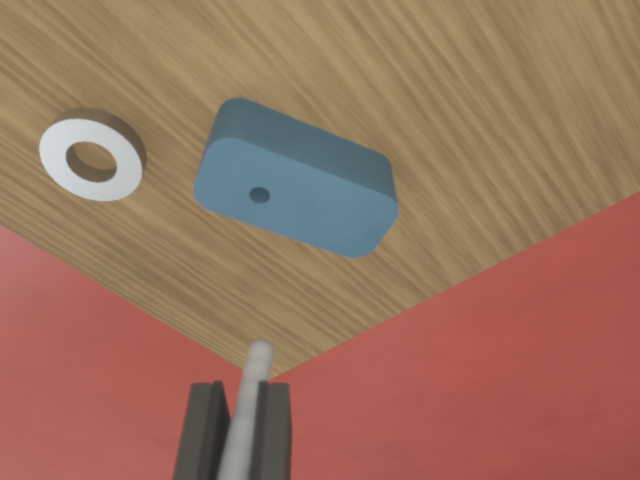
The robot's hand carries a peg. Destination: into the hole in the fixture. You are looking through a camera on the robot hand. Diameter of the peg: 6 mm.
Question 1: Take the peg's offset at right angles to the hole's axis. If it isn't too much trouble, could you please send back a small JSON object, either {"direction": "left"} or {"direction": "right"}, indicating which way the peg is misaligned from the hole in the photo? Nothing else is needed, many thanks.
{"direction": "right"}
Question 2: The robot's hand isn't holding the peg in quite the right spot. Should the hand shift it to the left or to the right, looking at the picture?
It should shift it to the left.
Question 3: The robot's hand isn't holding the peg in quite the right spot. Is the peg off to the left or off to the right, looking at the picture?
It's off to the right.
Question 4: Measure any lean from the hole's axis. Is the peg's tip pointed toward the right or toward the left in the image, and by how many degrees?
Toward the right, 6°
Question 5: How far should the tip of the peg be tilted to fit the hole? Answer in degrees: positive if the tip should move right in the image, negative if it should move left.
-6°
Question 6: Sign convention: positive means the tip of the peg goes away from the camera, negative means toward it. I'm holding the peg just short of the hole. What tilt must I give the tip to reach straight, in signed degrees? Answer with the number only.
4
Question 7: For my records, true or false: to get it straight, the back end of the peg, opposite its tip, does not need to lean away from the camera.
True
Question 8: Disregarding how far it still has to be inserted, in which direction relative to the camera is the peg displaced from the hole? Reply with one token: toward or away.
away
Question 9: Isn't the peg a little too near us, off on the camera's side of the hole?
No
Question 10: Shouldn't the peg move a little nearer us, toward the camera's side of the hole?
Yes
